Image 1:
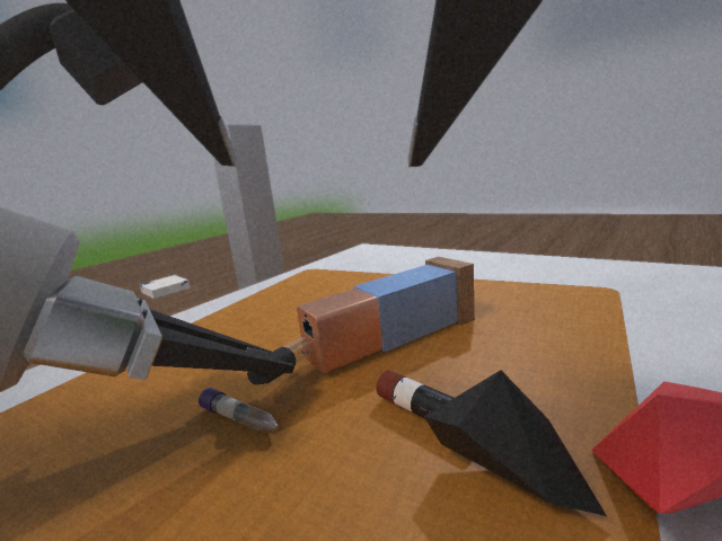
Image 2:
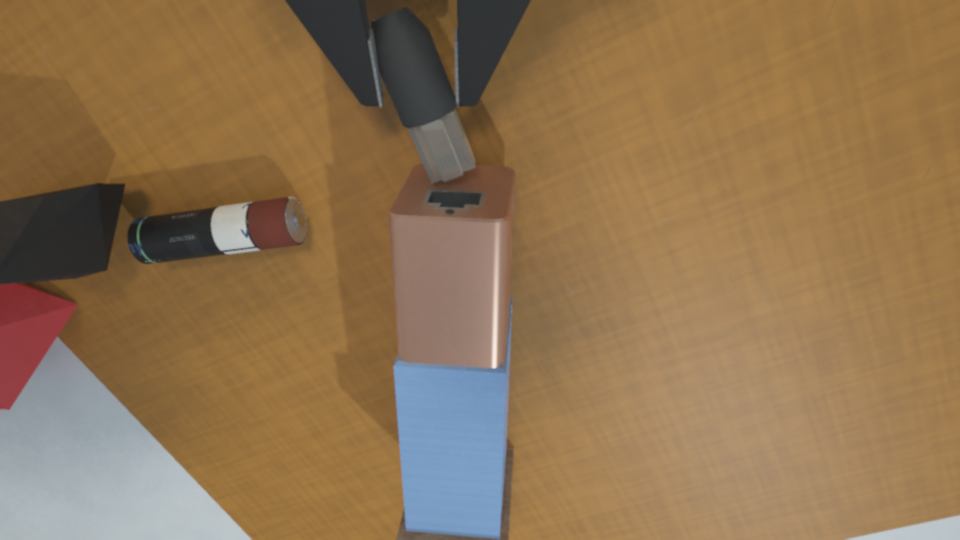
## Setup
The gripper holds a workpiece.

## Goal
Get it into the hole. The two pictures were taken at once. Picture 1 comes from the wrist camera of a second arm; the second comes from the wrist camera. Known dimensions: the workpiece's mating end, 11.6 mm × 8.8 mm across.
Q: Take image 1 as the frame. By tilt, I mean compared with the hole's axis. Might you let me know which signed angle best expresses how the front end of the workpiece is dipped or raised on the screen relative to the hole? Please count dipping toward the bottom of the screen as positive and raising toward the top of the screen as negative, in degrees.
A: -8°

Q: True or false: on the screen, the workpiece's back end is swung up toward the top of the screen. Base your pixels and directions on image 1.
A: False

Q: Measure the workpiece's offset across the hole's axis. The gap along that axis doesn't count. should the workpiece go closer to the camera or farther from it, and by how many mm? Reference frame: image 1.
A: closer to the camera, 2.8 mm

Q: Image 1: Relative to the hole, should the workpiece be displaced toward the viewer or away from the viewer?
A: Toward the viewer

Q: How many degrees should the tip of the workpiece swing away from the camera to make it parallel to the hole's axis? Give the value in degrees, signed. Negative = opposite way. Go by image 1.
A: -19

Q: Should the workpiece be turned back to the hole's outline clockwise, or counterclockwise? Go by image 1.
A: clockwise
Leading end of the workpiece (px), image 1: (306, 345)
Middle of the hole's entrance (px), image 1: (308, 329)
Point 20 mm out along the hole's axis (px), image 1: (275, 340)
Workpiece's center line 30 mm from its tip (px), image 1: (266, 369)
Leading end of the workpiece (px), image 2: (454, 172)
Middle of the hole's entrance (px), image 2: (454, 198)
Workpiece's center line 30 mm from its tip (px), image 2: (405, 54)
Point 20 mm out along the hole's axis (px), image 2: (453, 115)
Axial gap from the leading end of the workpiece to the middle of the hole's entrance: 3.3 mm
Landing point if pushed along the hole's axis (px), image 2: (454, 184)
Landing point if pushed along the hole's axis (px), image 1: (311, 343)
